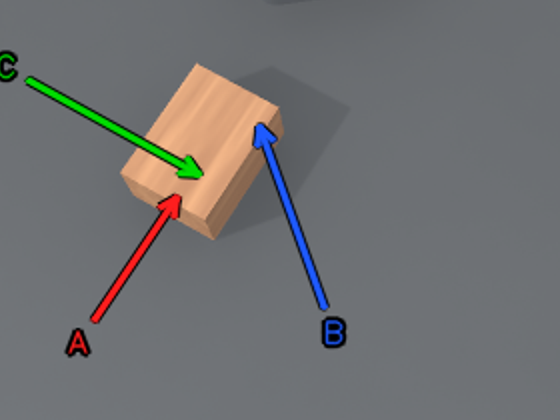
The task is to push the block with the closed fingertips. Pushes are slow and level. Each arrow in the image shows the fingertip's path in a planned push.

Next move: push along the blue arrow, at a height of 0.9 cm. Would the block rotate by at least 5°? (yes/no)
yes
